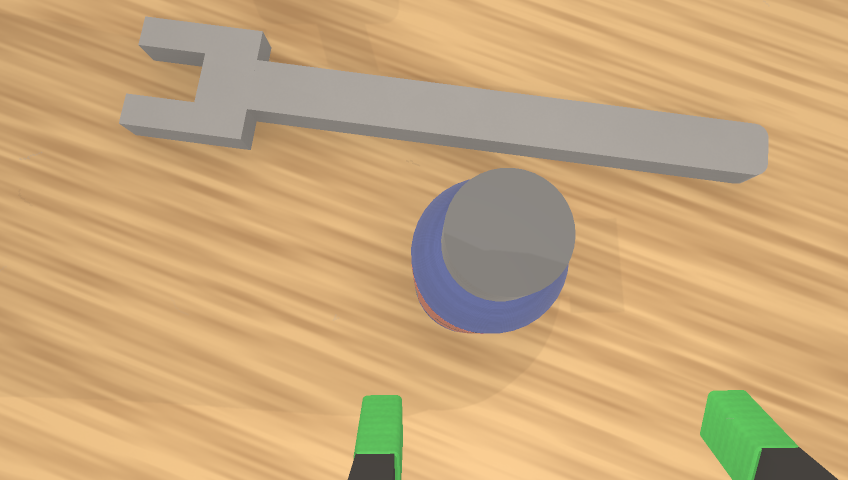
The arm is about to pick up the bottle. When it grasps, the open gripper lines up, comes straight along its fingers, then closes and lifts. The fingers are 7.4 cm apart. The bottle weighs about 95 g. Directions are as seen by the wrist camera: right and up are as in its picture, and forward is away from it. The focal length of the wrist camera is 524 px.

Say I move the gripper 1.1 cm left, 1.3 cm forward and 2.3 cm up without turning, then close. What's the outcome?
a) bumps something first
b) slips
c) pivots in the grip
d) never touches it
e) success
b

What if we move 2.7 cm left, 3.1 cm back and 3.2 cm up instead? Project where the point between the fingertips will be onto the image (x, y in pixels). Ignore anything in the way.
[450, 300]

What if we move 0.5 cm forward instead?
[548, 408]

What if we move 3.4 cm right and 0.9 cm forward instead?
[674, 404]

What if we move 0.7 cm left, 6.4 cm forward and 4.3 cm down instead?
[491, 473]

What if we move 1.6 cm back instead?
[571, 441]

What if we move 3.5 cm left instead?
[412, 415]

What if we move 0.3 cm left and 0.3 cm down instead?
[540, 428]

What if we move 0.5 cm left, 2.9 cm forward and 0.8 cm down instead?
[512, 409]
